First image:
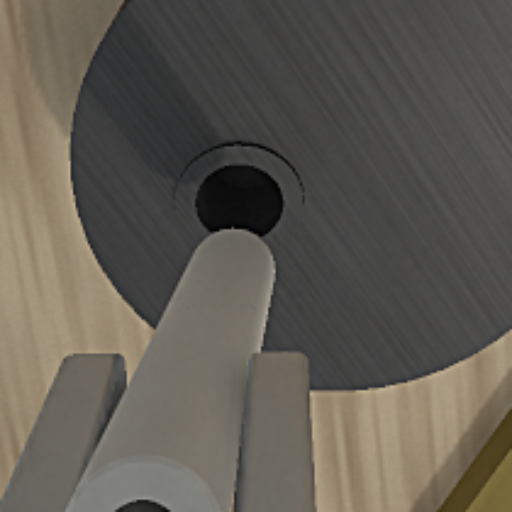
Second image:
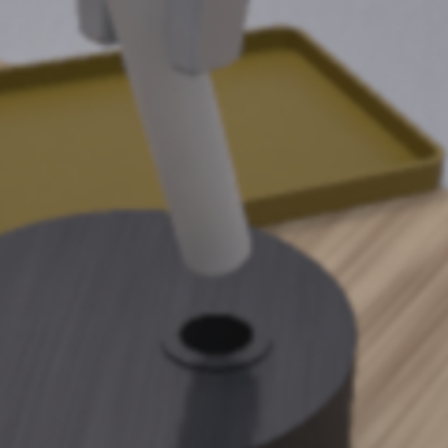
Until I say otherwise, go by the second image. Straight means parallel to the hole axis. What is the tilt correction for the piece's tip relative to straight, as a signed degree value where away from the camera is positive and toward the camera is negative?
-15°
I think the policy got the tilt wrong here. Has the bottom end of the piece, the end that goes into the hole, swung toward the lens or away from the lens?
away
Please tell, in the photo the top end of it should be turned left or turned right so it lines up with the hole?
right
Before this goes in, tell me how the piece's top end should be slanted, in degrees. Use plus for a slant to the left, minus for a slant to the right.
-11°
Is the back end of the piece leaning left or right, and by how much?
Left, 11°
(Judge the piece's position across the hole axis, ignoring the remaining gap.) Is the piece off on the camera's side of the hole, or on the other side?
the other side
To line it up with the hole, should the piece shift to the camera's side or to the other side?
the camera's side
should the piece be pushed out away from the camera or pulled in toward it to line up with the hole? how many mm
pulled in toward the camera, 1 mm
